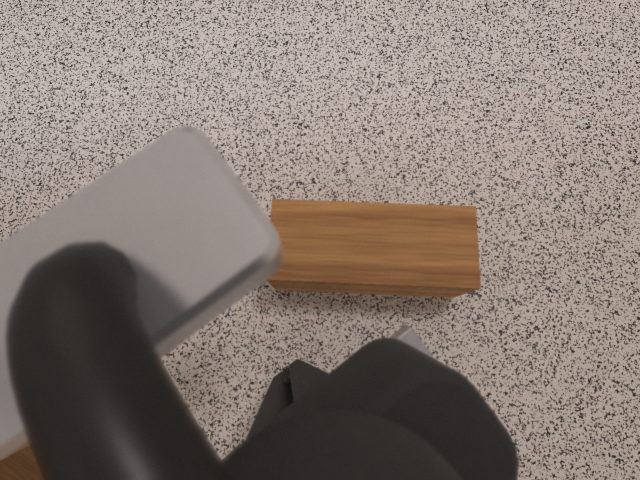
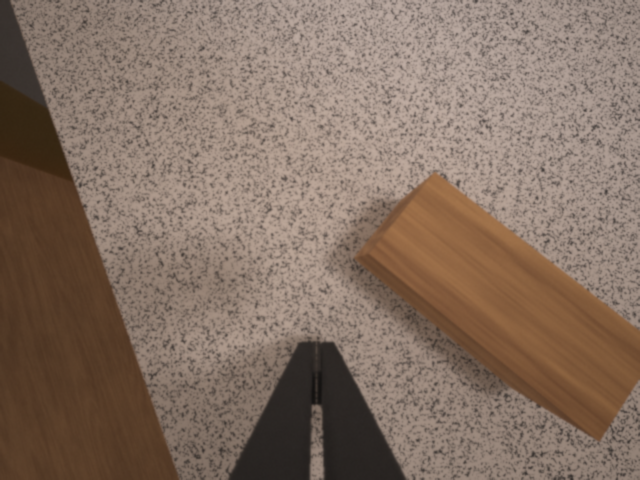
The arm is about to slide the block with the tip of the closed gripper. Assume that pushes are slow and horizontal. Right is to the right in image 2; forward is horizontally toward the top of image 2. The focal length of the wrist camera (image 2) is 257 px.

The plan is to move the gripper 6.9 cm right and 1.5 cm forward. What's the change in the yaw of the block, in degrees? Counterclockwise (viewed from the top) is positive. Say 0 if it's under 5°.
19

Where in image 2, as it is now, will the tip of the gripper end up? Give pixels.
(475, 318)

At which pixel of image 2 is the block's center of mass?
(478, 294)
